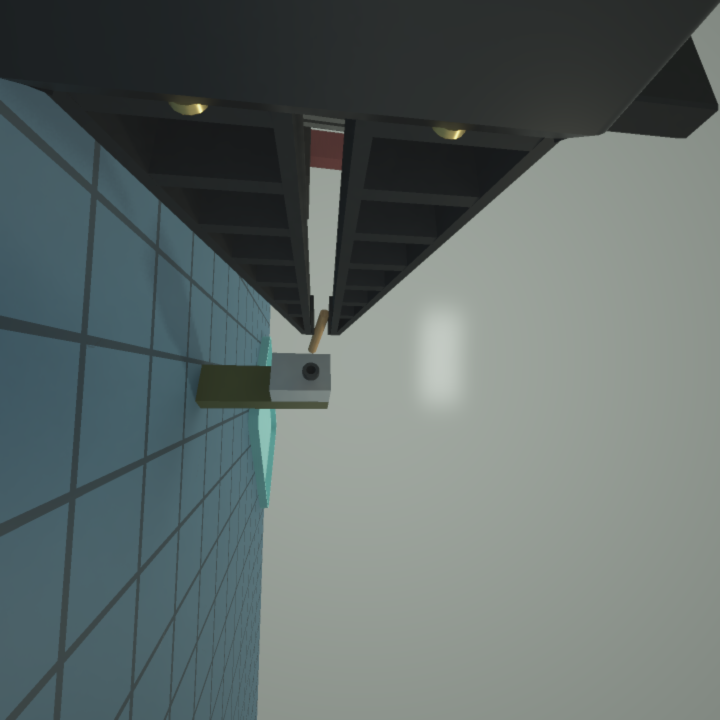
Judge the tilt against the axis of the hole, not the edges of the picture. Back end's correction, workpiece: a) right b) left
b
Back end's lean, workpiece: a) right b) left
a
